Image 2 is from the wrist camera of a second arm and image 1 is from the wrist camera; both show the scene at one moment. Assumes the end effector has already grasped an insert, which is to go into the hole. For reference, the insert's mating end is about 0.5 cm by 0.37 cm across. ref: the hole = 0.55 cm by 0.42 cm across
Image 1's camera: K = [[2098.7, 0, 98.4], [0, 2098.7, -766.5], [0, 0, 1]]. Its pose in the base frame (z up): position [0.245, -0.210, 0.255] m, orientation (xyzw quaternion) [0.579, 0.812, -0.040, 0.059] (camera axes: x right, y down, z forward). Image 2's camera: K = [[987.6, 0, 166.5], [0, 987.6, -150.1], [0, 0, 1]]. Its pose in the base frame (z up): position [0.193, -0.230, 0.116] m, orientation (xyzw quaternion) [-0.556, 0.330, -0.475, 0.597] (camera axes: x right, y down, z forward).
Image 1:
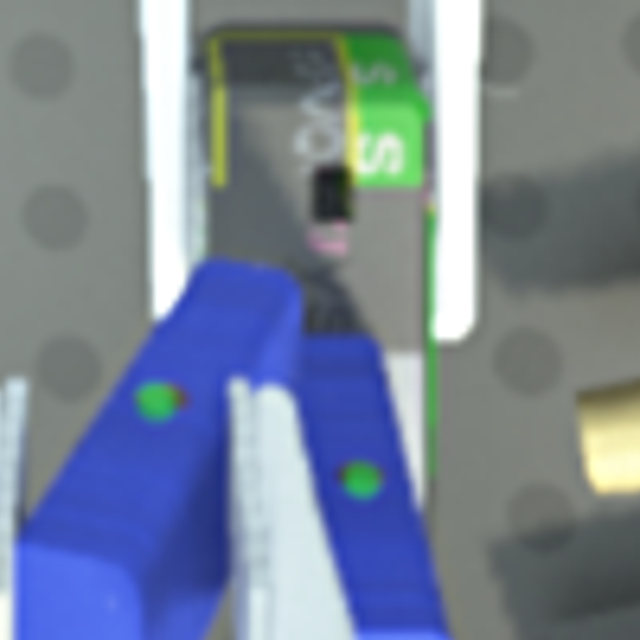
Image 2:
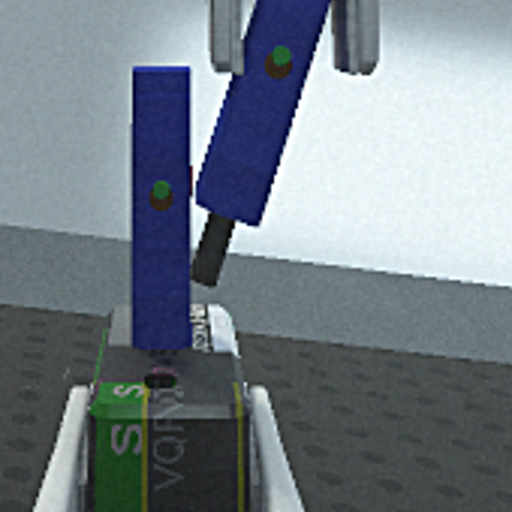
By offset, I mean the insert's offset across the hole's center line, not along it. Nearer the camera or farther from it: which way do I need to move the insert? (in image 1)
Nearer the camera.
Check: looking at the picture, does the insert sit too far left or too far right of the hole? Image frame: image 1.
Too far left
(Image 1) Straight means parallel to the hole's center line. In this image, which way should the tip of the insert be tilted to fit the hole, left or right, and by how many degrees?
Left, 19 degrees
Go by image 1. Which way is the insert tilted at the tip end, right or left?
Right
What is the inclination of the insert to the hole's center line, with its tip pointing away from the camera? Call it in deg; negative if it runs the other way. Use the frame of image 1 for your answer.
+5
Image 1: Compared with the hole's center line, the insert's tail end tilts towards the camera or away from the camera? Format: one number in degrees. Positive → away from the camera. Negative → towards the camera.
-5
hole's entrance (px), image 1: (332, 194)
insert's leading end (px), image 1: (278, 292)
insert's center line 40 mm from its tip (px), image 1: (120, 575)
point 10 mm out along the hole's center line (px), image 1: (344, 248)
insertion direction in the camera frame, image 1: [0.01, 0.00, 1.00]
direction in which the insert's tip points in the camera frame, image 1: [0.34, 0.02, 0.94]
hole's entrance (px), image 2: (160, 380)
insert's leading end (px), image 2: (202, 279)
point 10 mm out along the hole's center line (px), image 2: (160, 300)
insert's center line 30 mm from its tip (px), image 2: (270, 68)
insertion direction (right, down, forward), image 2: [0.00, 0.99, -0.16]
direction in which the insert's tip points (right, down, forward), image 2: [-0.33, 0.94, -0.13]
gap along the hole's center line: 12.0 mm
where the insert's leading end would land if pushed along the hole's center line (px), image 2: (202, 373)
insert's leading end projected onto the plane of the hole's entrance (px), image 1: (268, 223)
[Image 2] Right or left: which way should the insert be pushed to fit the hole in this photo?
It should be pushed to the left.
